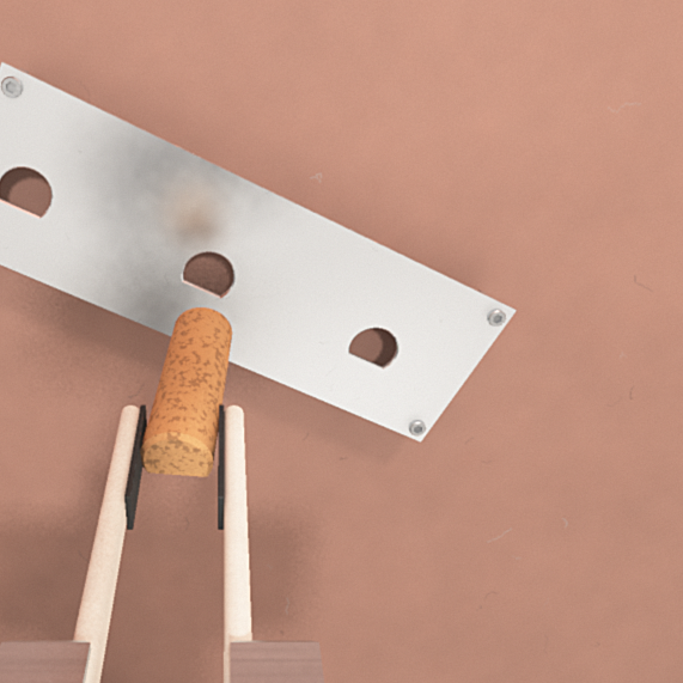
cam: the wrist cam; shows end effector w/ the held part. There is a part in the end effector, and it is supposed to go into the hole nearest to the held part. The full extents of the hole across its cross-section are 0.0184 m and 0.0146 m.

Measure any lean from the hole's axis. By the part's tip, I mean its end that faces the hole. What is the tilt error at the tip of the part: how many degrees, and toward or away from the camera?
8.2° toward the camera

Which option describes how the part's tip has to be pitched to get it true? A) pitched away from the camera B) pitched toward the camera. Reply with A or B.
A

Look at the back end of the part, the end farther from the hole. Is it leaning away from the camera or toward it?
Away

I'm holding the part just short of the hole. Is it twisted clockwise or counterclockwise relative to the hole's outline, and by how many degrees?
Counterclockwise, 26.5 degrees.

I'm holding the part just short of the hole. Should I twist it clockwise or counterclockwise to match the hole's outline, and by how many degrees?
Clockwise, 26.5 degrees.

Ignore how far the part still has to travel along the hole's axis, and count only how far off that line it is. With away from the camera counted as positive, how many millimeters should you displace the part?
0.7 mm

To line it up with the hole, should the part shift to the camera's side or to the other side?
the other side

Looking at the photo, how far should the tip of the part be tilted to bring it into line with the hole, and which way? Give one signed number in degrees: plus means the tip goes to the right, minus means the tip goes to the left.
-7.1°

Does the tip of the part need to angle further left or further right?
Further left

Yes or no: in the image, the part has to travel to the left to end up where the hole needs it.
No

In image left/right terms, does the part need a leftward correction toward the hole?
No

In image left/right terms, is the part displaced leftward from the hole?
Yes
